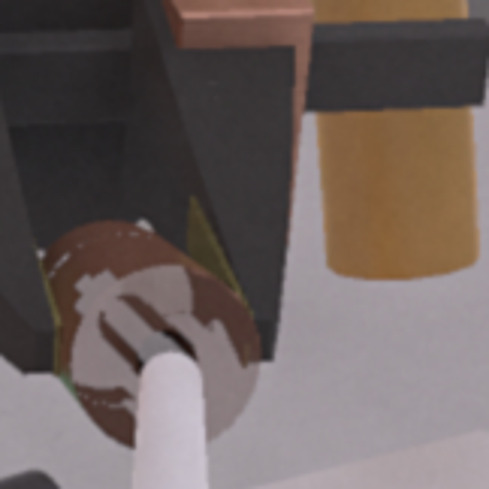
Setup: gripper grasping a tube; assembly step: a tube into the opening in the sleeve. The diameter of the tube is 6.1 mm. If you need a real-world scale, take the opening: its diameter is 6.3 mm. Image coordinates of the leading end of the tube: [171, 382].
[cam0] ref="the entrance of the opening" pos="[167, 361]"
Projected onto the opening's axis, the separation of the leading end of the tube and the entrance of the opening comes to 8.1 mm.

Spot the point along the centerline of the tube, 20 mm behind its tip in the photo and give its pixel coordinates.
[170, 431]
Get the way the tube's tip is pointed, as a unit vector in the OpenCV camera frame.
[0.10, -0.18, 0.98]
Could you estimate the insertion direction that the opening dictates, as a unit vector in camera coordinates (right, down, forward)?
[-0.12, -0.18, 0.98]
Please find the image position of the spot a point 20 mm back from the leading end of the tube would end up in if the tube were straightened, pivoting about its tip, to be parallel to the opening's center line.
[220, 431]
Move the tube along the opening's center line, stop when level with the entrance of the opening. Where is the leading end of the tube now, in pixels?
[153, 364]
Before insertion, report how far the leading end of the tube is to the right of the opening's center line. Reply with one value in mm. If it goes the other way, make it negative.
-1.5
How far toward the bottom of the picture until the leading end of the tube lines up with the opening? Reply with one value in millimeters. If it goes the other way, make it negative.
-0.3
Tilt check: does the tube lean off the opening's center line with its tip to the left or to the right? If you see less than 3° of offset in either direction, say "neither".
Right
